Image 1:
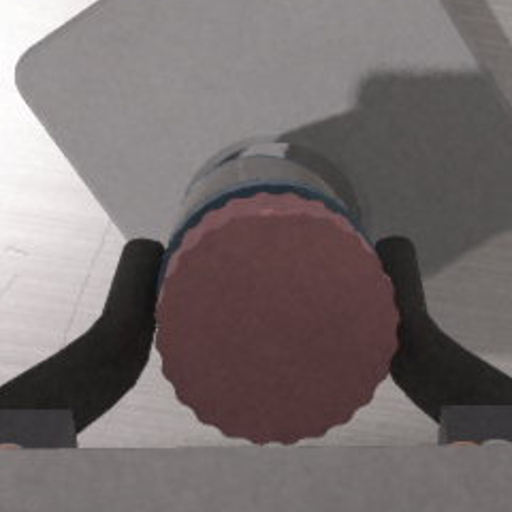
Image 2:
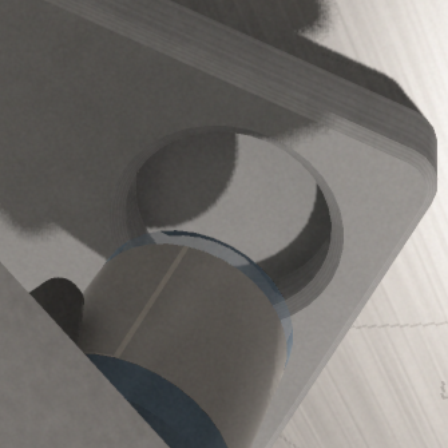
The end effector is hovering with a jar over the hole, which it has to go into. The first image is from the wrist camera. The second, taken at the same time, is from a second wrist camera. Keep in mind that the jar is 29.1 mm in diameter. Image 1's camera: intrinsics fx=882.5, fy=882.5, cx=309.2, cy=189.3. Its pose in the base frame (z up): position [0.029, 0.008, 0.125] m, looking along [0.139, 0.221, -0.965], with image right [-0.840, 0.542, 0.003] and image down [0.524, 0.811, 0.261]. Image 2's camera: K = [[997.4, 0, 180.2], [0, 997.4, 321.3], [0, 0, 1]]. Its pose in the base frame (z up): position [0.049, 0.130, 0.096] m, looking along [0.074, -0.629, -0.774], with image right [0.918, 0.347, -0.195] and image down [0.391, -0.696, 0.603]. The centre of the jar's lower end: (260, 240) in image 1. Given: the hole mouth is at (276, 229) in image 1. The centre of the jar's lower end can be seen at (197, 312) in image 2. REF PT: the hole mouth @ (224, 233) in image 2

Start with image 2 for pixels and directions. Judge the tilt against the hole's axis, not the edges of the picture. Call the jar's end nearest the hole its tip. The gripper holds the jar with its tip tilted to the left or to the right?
The tip is tilted to the right.
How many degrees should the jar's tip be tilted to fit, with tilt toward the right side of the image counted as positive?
-8°
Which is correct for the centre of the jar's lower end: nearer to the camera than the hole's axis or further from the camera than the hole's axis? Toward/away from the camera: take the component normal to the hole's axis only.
further
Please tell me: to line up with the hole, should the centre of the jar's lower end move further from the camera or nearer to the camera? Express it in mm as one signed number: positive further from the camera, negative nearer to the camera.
-4
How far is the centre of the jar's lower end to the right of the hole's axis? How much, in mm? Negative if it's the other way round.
0
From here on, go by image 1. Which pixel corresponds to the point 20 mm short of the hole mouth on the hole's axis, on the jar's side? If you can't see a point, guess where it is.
(271, 266)
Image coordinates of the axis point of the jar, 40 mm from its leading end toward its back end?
(273, 307)
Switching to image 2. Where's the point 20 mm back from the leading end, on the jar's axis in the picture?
(146, 400)
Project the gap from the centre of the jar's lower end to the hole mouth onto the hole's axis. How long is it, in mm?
16 mm
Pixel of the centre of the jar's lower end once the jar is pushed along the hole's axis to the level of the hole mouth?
(215, 251)
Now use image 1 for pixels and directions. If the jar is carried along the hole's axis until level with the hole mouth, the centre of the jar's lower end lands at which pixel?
(264, 213)
